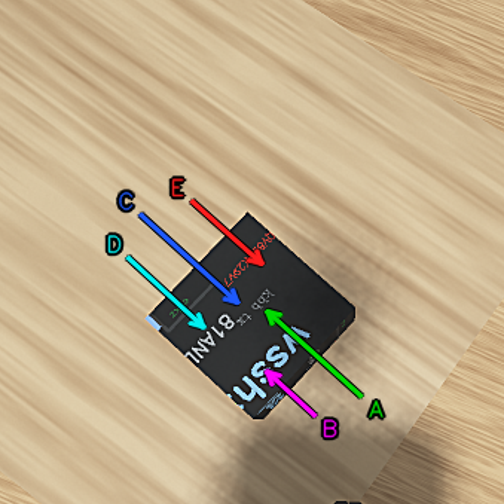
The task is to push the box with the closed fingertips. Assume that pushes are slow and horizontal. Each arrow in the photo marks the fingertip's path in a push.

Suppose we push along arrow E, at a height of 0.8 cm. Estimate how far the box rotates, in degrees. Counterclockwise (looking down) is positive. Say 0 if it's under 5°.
-29
